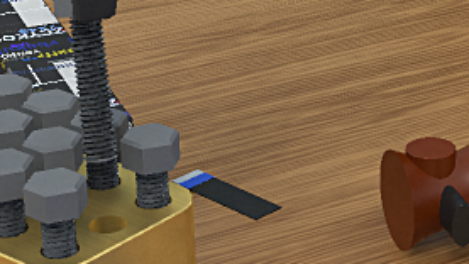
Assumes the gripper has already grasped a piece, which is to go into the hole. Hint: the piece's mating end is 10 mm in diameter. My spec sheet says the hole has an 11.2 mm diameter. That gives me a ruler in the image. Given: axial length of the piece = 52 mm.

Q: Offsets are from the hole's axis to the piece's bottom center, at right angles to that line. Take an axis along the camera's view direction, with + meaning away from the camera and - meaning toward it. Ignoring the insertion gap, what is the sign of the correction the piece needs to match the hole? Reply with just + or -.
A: -
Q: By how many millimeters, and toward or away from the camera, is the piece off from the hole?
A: 3 mm away from the camera.
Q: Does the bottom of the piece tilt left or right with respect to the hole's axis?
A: right
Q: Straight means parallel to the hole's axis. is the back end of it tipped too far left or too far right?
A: left
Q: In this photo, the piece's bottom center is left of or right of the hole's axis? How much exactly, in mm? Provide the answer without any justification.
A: left, 1 mm
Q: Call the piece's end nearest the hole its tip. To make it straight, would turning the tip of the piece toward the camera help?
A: No
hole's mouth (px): (107, 224)
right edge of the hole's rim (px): (127, 222)
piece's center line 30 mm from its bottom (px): (89, 57)
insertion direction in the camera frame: [-0.01, 0.94, 0.35]
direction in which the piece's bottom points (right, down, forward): [0.09, 0.99, 0.11]
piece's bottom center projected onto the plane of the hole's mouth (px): (105, 219)
